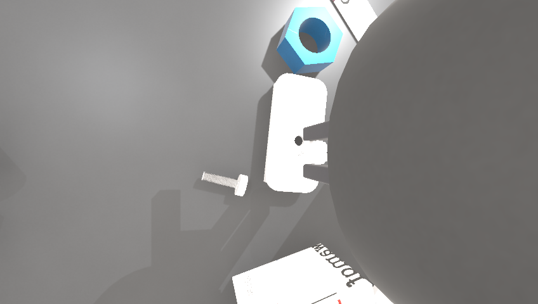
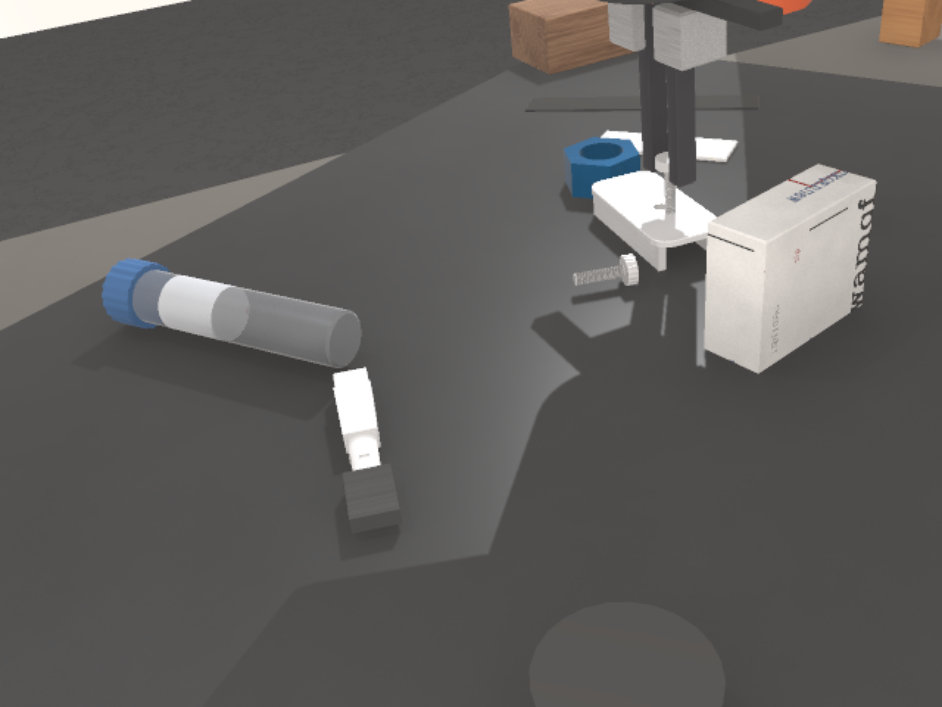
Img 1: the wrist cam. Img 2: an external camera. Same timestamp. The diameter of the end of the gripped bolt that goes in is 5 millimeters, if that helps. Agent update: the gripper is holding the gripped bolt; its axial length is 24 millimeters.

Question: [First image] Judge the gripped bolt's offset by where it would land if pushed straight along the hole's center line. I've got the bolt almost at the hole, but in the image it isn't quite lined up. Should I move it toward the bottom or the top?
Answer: top

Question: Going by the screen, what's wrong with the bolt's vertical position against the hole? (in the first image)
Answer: It's low

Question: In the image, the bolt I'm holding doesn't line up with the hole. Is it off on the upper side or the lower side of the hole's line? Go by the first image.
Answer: lower
